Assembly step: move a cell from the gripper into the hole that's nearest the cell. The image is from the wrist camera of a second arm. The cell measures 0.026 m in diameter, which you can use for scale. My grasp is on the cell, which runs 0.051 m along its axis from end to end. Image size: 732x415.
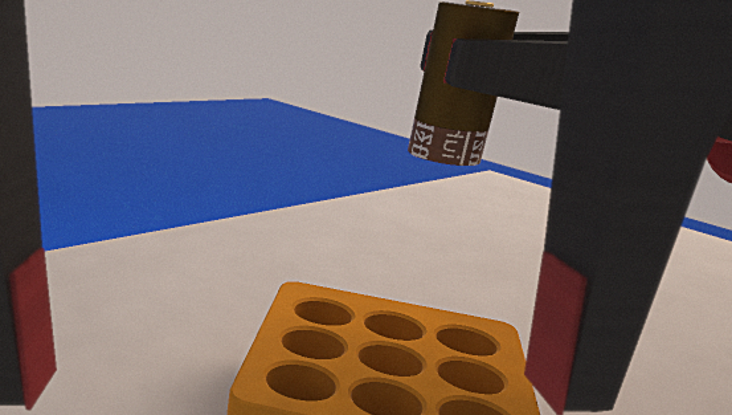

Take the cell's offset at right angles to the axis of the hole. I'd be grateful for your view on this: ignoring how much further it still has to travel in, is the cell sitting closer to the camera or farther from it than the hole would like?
closer

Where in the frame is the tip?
(443, 156)

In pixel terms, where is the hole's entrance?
(391, 357)

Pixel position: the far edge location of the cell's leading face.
(444, 150)

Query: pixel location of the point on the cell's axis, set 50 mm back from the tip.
(479, 5)

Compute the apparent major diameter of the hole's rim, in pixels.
66 px

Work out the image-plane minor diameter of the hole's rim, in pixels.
29 px

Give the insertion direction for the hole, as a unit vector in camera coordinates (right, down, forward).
[-0.11, 0.89, 0.44]

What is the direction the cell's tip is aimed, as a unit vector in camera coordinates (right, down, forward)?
[-0.11, 0.89, 0.44]

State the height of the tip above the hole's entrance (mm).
87.8 mm

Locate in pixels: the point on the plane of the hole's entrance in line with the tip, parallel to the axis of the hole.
(393, 367)

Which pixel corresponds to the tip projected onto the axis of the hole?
(438, 151)
